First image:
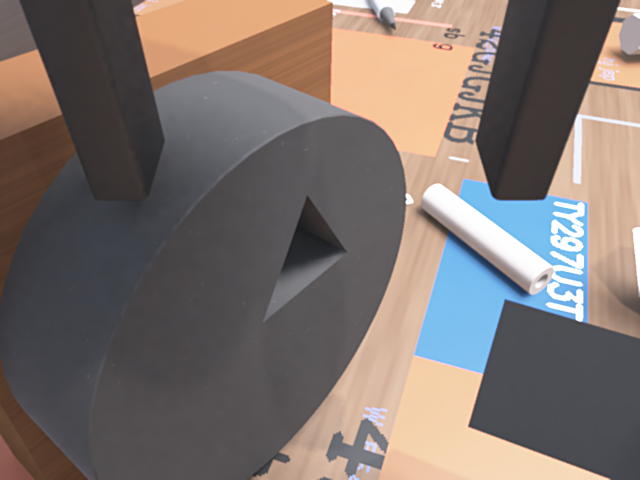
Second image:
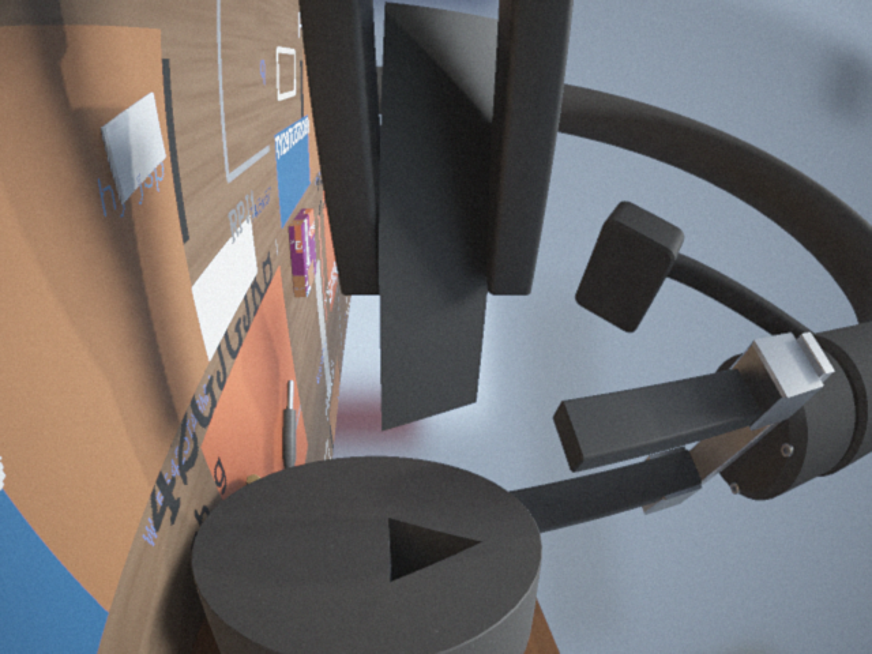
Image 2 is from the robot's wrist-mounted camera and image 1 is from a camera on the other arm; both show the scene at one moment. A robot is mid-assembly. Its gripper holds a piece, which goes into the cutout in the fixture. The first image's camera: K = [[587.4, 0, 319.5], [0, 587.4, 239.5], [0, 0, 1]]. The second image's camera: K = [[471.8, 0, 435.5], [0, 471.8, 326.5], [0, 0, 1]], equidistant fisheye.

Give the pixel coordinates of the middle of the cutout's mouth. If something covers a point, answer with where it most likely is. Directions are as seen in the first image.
(307, 257)
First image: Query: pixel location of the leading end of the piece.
(488, 355)
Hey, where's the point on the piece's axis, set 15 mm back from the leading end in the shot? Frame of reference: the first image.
(566, 380)
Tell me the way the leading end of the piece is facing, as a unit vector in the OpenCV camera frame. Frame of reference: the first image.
[-0.91, -0.26, 0.32]
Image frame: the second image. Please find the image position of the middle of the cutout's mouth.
(420, 545)
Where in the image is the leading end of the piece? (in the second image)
(416, 400)
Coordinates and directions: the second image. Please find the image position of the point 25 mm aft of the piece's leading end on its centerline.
(419, 307)
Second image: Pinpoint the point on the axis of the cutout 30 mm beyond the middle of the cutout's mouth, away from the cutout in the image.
(419, 455)
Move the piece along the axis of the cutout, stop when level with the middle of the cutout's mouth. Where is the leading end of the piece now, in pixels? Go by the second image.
(419, 549)
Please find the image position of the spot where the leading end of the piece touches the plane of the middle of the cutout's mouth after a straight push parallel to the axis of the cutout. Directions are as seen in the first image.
(312, 255)
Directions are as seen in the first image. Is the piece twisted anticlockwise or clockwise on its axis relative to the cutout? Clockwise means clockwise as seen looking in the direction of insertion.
clockwise
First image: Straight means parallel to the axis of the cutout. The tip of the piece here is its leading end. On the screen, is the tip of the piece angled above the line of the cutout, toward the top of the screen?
No
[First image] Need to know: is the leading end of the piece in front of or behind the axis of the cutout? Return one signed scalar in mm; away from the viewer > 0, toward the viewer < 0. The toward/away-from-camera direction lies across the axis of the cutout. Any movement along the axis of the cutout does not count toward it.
2
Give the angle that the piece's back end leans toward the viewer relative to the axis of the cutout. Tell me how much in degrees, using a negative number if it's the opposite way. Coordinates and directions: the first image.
-9
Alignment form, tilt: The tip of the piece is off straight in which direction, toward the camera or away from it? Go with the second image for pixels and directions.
The tip is off straight by 15° away from the camera.
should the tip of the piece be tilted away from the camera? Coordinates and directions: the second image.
no
